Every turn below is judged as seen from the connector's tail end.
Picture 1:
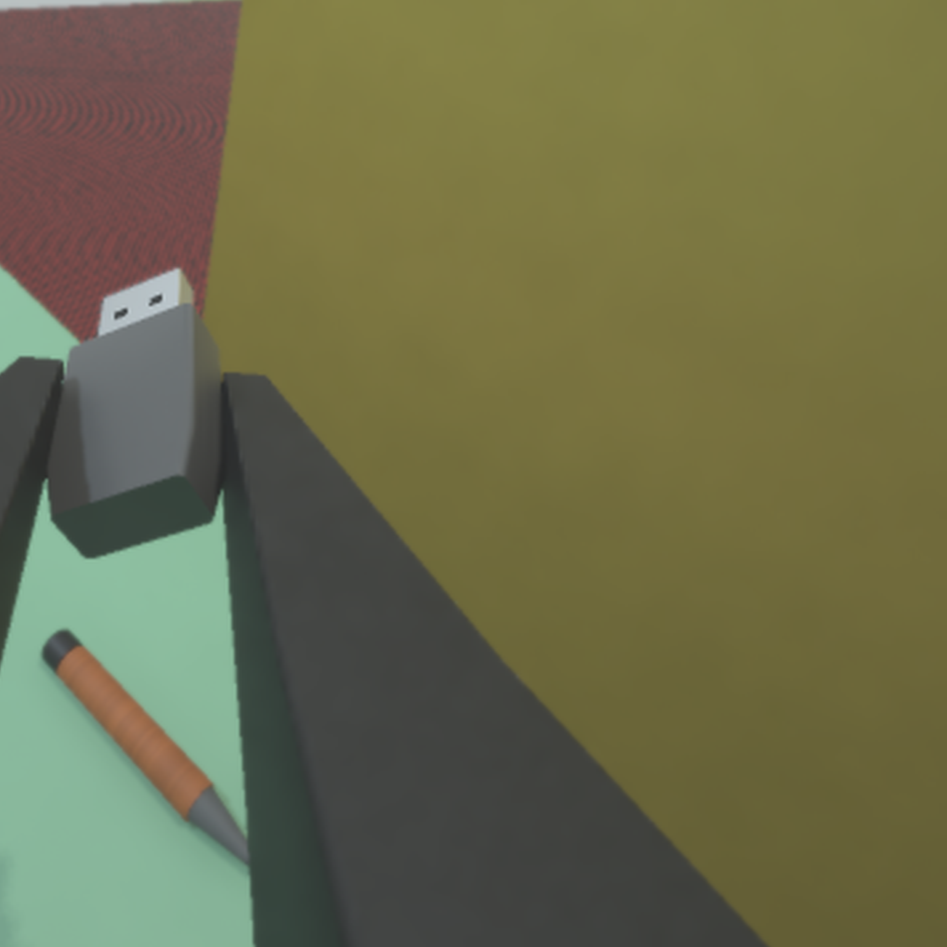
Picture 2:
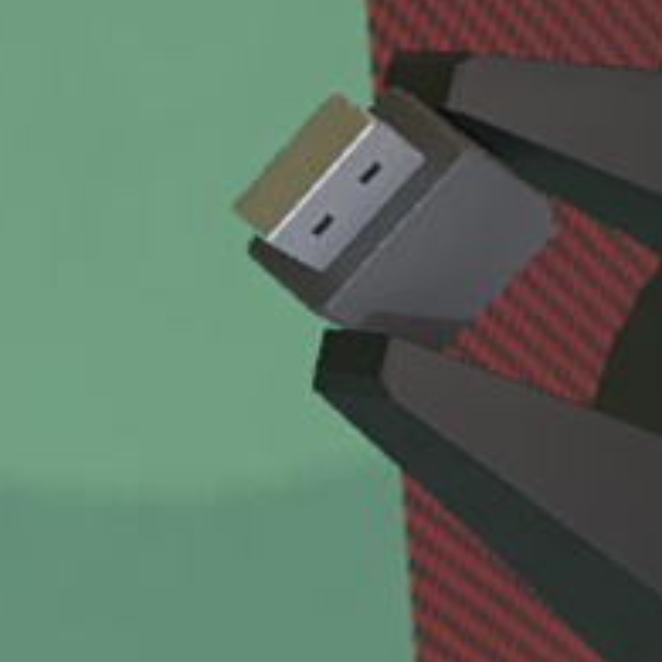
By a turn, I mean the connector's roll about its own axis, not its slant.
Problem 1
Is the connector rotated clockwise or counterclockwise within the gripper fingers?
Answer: Counterclockwise
